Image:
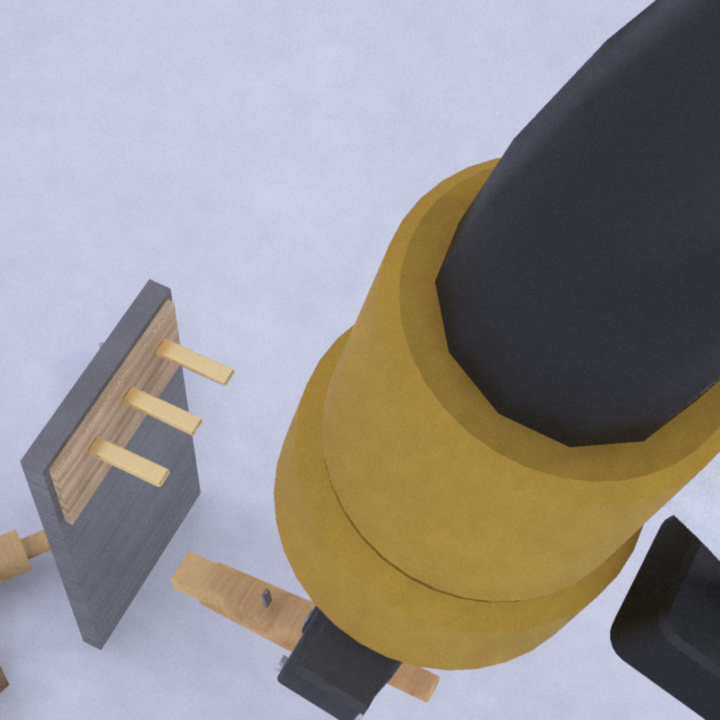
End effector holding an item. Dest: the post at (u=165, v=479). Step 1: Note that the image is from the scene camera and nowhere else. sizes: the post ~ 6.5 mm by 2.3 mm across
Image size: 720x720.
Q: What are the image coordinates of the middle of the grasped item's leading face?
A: [181, 569]

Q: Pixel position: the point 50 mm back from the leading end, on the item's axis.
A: [319, 635]

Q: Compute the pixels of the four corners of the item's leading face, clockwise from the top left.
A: [188, 550], [192, 560], [174, 589], [169, 578]

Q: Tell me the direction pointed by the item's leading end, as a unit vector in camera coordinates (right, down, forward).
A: [-0.87, -0.35, 0.34]

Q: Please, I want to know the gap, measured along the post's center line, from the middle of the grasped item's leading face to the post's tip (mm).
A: 11.1 mm

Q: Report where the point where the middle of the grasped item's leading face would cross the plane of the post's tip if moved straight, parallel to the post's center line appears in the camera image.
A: [150, 554]

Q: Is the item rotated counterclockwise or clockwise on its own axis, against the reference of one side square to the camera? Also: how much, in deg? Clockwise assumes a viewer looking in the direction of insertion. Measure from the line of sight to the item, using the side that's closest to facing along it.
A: clockwise, 19°

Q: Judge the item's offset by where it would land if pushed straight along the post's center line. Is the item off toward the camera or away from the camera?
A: away from the camera

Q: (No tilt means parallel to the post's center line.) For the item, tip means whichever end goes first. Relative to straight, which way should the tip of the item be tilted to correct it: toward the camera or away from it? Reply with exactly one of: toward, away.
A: toward

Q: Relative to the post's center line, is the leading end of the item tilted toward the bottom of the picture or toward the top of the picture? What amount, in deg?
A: down, 1°

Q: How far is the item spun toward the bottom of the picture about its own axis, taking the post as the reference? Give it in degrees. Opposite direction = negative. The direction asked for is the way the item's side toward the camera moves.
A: 0

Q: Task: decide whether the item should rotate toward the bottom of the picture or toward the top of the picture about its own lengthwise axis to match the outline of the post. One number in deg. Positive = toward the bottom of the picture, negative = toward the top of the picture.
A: 0
